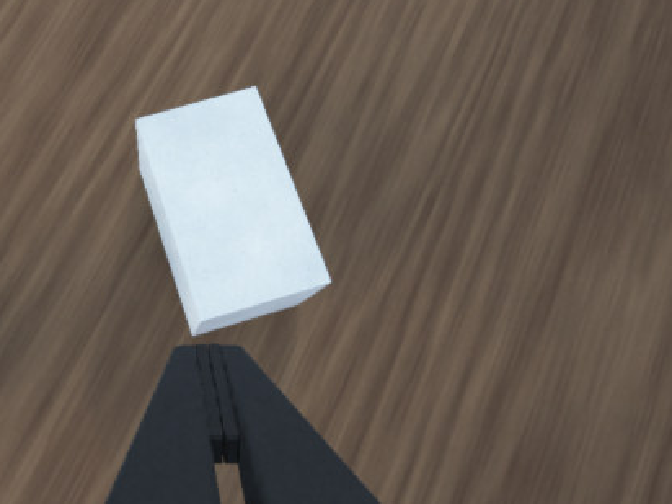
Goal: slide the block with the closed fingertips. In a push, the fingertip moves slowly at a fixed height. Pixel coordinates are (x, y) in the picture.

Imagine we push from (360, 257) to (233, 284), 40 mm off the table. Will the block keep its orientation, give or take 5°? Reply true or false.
false
